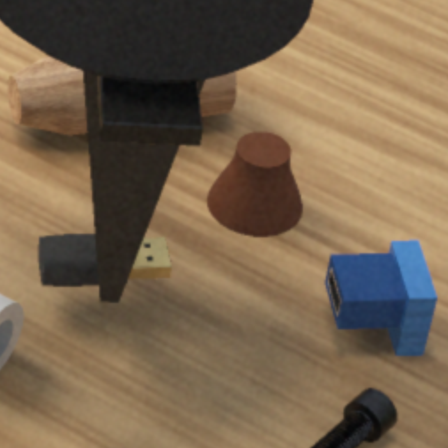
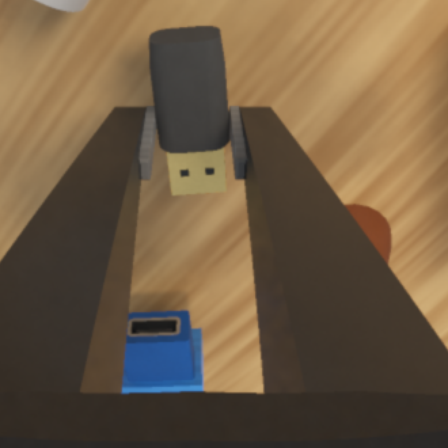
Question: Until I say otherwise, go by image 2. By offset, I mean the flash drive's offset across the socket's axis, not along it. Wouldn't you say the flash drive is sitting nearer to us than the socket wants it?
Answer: Yes
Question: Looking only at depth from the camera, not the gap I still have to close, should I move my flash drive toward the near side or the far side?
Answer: Toward the far side.
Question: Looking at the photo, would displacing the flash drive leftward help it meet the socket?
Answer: Yes
